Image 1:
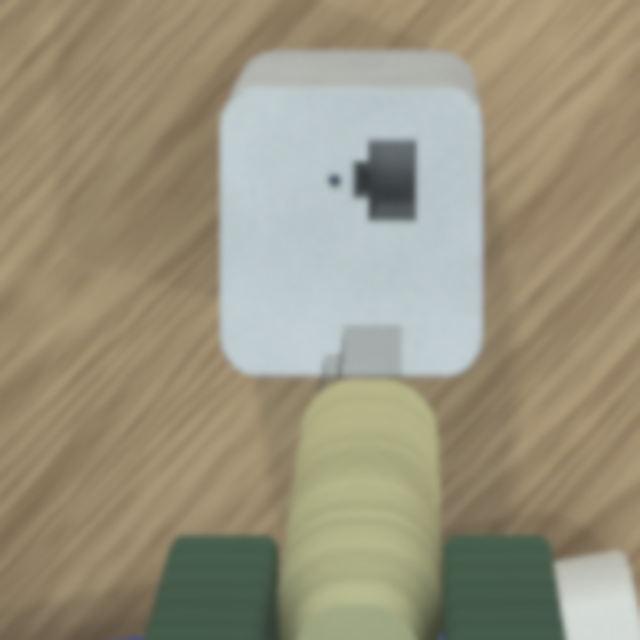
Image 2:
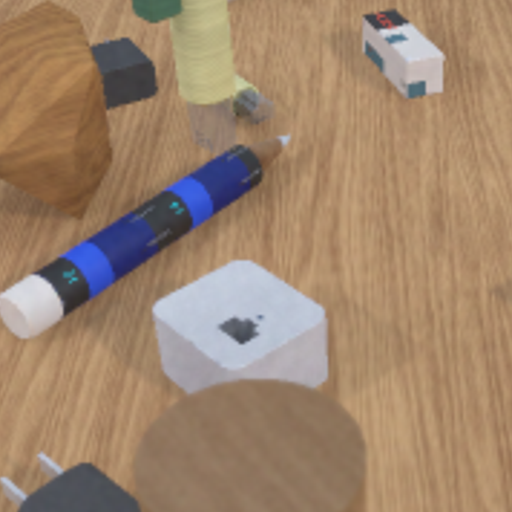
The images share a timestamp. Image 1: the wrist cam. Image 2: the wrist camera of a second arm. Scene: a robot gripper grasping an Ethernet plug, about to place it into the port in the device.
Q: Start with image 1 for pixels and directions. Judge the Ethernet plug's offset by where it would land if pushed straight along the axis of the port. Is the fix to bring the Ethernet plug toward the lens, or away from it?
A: Toward the lens, 3.6 mm.
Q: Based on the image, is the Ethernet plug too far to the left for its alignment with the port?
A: Yes
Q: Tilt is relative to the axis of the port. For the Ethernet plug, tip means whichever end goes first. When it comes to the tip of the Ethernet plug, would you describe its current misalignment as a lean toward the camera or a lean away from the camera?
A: Toward
